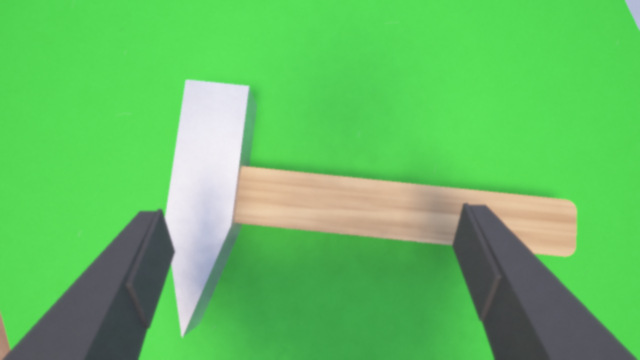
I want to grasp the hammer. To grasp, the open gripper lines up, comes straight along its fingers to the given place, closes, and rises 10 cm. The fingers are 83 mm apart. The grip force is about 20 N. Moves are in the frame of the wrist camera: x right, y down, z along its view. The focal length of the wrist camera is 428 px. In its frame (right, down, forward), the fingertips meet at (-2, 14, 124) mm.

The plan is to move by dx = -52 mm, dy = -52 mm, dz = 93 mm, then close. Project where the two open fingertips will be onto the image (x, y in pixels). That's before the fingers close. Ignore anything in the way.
(131, 104) and (296, 102)

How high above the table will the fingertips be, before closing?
11 mm

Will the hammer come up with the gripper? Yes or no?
Yes

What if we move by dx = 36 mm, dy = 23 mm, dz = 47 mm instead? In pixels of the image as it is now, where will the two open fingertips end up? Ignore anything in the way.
(302, 275) and (510, 270)

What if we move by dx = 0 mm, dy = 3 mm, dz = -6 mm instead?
(162, 245) and (463, 239)

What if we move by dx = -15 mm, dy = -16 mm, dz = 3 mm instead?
(122, 173) and (403, 168)

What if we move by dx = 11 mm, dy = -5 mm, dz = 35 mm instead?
(231, 204) and (456, 200)

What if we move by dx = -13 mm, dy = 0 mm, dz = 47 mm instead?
(178, 216) and (386, 212)

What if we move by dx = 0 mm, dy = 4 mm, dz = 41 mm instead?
(206, 227) and (423, 223)
